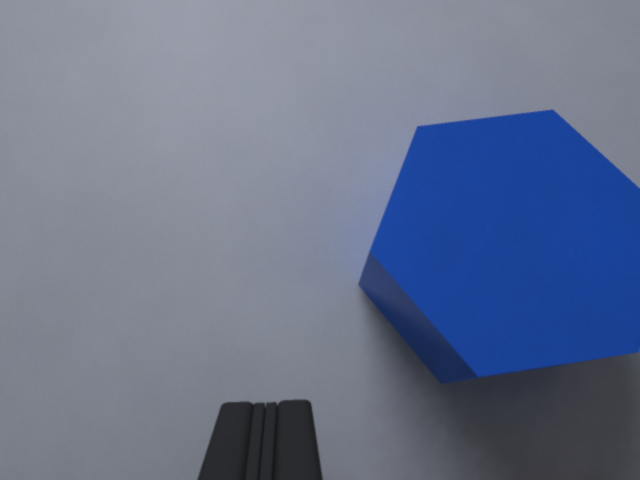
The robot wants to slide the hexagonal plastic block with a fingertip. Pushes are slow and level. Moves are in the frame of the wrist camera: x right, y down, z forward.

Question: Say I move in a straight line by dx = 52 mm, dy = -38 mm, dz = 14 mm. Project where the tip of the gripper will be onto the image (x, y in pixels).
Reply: (493, 253)

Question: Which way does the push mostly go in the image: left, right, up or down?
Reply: right

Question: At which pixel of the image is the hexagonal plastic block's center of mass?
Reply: (494, 251)

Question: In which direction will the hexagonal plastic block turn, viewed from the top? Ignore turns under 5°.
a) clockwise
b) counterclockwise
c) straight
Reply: c
